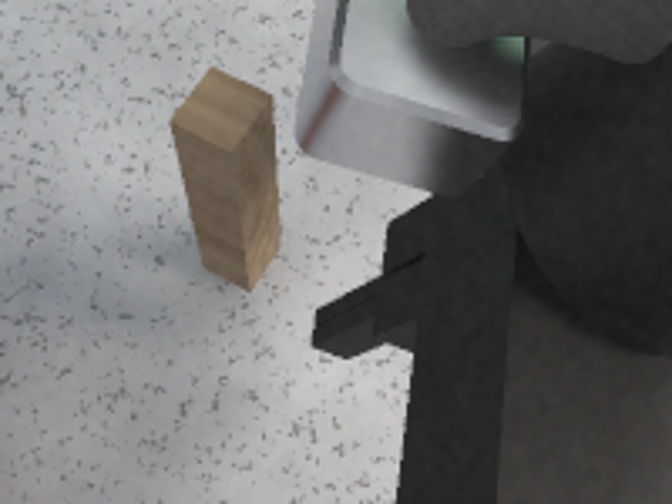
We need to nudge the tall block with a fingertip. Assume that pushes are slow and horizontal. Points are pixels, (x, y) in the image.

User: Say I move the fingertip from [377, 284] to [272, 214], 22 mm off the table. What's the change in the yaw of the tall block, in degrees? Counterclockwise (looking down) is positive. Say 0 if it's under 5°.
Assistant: 25
